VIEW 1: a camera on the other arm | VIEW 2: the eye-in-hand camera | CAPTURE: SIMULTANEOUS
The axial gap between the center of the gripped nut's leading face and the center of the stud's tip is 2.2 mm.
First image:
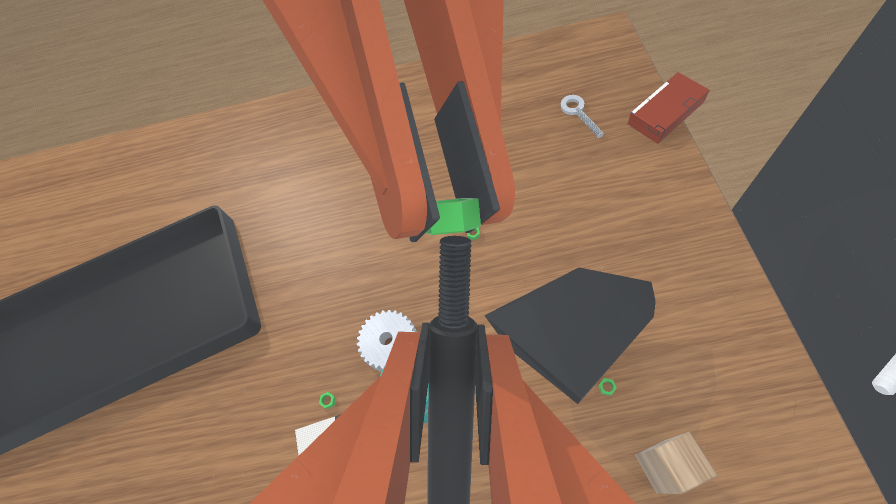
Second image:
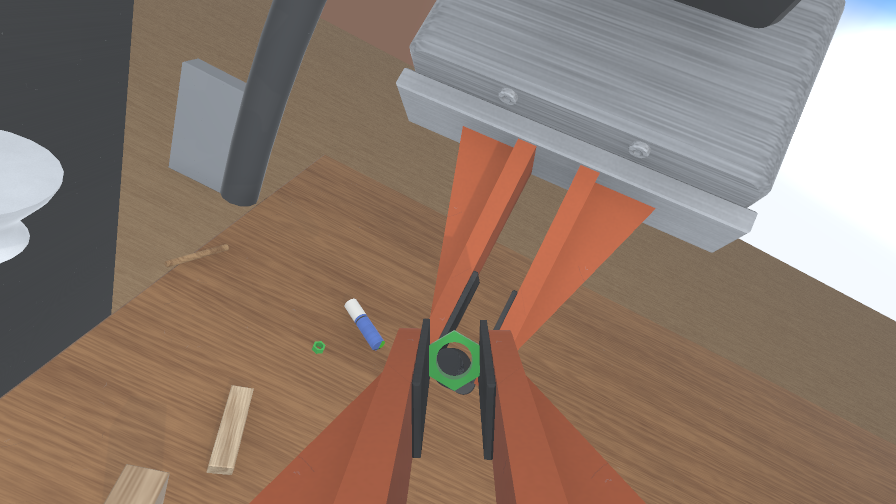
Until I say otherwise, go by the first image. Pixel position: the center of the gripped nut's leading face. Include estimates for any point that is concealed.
(450, 230)
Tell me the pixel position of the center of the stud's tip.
(455, 239)
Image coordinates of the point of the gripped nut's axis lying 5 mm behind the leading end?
(447, 202)
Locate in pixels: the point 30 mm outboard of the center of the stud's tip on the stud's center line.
(460, 63)
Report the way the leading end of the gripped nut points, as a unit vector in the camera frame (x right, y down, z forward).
[0.10, 0.98, 0.17]
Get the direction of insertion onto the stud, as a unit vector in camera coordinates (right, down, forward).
[-0.02, 0.95, 0.31]
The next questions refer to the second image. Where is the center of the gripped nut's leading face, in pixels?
(454, 358)
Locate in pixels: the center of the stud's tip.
(447, 362)
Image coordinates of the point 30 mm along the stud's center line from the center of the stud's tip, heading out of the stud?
(434, 345)
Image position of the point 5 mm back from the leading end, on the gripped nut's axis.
(454, 360)
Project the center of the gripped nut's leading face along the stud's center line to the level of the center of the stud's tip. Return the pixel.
(454, 359)
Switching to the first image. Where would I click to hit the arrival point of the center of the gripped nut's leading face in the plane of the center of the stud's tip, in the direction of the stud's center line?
(449, 241)
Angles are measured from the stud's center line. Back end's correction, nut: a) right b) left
a
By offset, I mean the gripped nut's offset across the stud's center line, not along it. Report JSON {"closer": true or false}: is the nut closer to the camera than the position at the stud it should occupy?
{"closer": true}
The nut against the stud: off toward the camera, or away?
toward the camera
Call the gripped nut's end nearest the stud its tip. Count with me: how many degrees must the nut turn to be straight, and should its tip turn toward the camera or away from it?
8 degrees, away from the camera.
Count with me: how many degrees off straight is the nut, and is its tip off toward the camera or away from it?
8 degrees, toward the camera.
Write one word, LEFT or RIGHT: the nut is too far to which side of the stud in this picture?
LEFT
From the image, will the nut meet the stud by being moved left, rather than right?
No
